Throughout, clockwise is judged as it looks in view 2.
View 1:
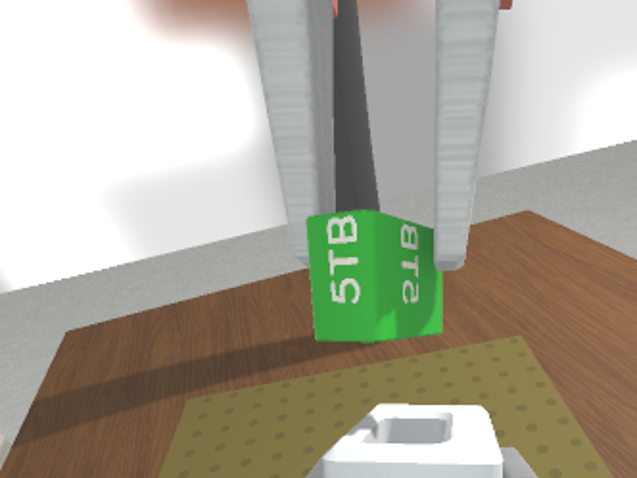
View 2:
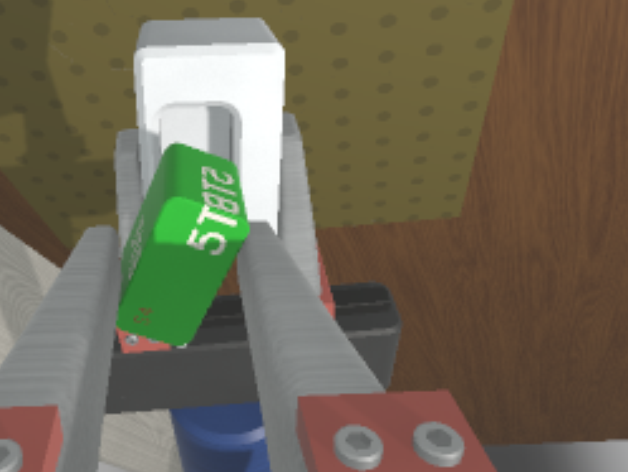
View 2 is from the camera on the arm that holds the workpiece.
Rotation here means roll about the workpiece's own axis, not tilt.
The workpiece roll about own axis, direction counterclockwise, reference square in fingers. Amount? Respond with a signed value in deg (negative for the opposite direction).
-23.4

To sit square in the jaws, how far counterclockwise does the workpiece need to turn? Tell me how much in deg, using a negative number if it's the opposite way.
23.4
